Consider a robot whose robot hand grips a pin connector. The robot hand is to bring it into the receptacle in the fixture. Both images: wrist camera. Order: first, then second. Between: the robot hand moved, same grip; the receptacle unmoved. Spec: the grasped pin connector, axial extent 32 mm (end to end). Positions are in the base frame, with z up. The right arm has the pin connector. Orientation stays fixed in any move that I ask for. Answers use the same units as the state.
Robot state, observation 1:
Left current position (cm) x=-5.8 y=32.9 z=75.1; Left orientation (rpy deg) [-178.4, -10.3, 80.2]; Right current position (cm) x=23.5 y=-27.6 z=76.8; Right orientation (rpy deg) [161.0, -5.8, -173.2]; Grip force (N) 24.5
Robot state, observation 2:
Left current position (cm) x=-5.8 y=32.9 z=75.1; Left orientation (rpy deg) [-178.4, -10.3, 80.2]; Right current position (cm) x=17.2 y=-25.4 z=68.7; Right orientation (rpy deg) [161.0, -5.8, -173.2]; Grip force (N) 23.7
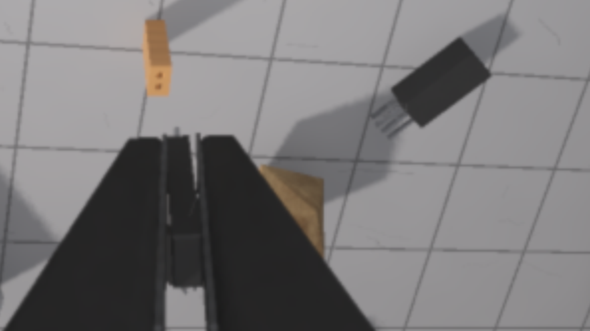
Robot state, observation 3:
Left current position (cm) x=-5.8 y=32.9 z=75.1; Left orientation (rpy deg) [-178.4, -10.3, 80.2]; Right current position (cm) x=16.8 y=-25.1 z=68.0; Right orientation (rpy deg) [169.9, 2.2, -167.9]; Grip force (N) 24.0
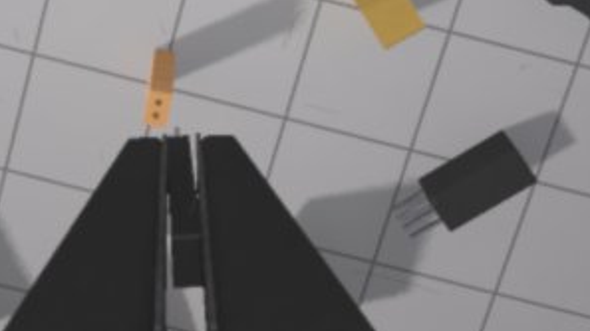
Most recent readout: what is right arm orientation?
[169.9, 2.2, -167.9]

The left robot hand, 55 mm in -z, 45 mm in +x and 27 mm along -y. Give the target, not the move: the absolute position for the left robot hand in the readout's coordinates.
x=-1.3 y=30.2 z=69.6

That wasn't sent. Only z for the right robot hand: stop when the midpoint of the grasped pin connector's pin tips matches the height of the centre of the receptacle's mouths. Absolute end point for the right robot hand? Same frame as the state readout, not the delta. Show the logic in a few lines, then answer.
Now at x=16.8 y=-25.1 z=68.0
Move by x=0.0 y=0.0 z=-1.2
x: 16.8 + 0.0 = 16.8
y: -25.1 + 0.0 = -25.1
z: 68.0 - 1.2 = 66.8
Answer: x=16.8 y=-25.1 z=66.8
